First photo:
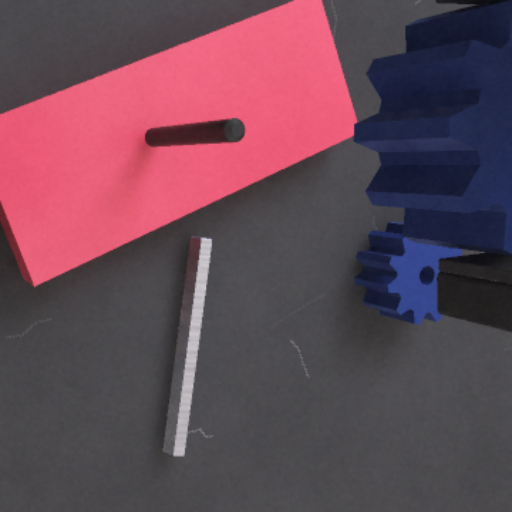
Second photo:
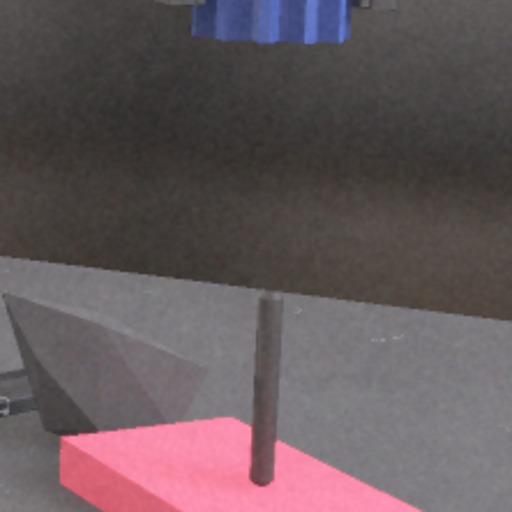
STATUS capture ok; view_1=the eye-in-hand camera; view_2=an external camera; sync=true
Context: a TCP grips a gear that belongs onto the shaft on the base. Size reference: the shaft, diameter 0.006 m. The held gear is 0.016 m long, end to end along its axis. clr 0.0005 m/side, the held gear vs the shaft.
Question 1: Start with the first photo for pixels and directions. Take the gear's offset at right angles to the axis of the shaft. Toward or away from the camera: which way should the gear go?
Away from the camera
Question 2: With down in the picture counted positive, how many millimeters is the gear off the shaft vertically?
3 mm
